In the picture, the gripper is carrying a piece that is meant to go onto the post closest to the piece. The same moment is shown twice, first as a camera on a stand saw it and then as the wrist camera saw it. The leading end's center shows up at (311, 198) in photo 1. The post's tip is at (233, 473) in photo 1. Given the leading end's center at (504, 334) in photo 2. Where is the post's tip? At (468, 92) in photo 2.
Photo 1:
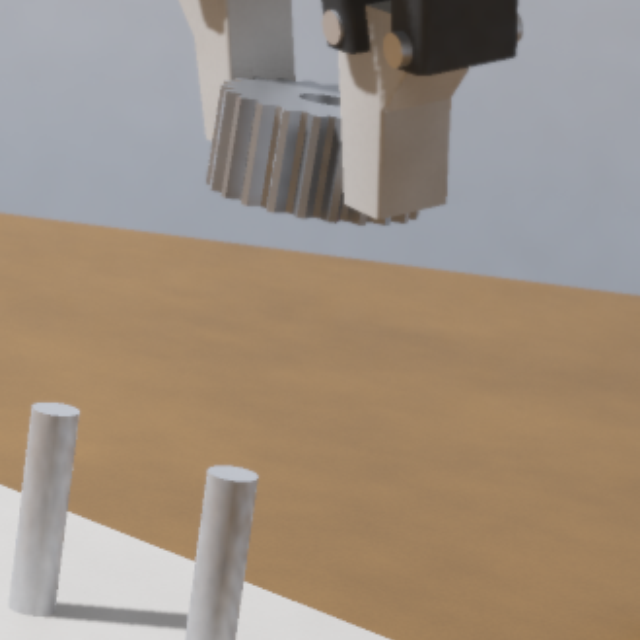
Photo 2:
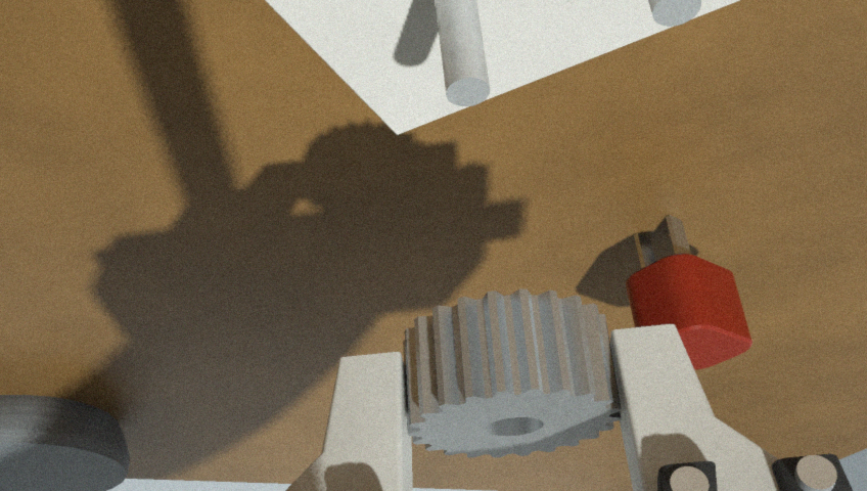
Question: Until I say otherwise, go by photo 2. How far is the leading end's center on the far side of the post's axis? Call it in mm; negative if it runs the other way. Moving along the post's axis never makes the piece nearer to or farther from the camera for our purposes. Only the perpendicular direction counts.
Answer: 7.1
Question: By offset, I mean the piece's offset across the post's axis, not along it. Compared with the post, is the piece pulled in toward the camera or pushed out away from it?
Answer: Pushed out
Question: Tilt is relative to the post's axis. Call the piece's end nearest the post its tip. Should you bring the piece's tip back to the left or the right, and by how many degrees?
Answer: The left, 1.5°
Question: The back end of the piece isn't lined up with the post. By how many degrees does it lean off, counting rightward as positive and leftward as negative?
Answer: -1.5°
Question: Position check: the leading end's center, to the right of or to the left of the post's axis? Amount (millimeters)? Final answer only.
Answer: right, 0.5 mm
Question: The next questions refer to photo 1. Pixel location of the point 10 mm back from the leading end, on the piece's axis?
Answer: (323, 129)
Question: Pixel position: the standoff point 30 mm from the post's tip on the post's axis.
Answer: (260, 271)
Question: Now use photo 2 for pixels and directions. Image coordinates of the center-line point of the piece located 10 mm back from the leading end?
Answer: (511, 398)
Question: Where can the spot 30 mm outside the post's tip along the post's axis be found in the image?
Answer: (489, 250)
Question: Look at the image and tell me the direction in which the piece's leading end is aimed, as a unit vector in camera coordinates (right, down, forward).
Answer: [-0.06, -0.87, 0.49]
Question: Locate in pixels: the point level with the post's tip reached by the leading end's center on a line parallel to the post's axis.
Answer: (474, 118)
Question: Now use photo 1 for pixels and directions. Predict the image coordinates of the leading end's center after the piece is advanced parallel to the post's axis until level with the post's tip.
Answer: (273, 471)
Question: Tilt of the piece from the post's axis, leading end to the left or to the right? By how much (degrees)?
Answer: left, 1.3°
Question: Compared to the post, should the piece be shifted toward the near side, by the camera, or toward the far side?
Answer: Toward the near side, 4.3 mm.
